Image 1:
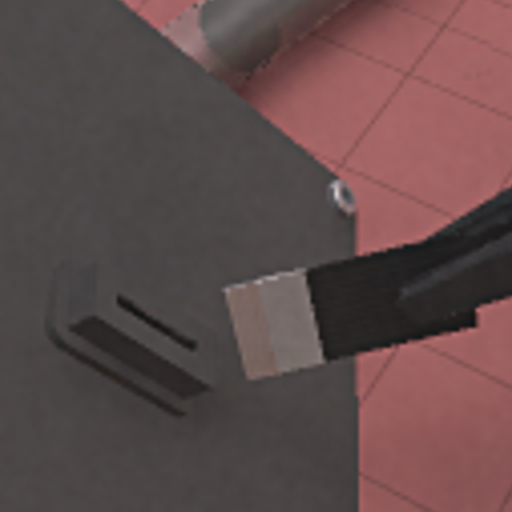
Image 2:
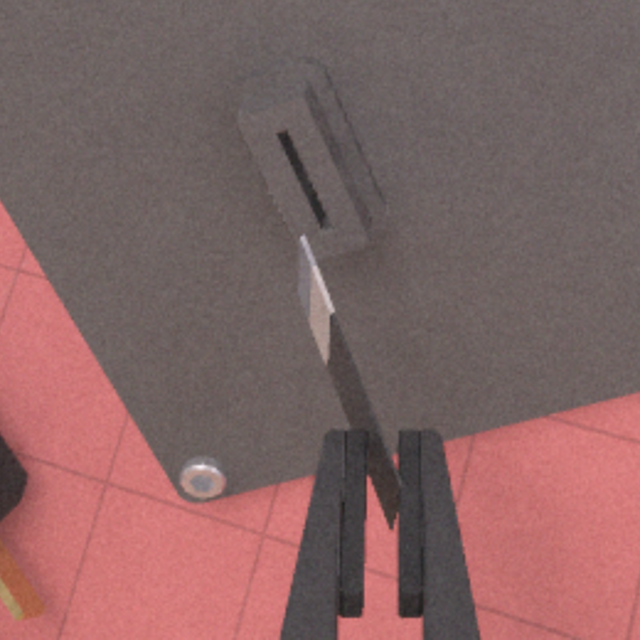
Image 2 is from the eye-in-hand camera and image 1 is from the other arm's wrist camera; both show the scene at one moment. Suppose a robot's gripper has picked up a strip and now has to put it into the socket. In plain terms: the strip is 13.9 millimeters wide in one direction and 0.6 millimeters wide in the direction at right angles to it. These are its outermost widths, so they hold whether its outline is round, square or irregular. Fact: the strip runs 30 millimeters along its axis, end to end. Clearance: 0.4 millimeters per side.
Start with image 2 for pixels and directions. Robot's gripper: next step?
Tilt the strip's tail end 27 degrees to the left and 23 degrees toward the viewer, pivoting on its leading end. Turn it 20 degrees anticlockwise, as seen from its tail end. Move the strip 1.2 mm to the left and 5.8 mm toward the viewer. Then guide it straight in.

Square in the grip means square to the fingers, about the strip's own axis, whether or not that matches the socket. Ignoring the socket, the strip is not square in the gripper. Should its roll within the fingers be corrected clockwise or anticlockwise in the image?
Anticlockwise

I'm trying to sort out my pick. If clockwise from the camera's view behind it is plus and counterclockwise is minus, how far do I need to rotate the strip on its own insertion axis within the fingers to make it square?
-4°
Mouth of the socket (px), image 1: (159,324)
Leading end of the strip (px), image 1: (236,335)
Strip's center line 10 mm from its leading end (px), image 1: (314,316)
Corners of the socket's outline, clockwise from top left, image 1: (118,294), (198,345), (197,353), (117,303)
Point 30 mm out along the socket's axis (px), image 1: (348,237)
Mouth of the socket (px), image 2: (304,183)
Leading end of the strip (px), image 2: (301,265)
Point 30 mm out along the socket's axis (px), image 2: (276,351)
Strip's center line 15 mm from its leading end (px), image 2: (346,380)
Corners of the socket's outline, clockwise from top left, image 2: (276,135), (286,132), (332,229), (322,232)
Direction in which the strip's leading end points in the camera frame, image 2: [-0.38, -0.75, 0.54]
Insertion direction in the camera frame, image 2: [0.02, -0.46, 0.89]
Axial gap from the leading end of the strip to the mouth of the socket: 8.2 mm
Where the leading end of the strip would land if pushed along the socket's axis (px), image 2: (307,224)
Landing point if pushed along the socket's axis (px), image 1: (188,355)

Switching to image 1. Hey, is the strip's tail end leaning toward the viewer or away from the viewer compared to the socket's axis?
Away
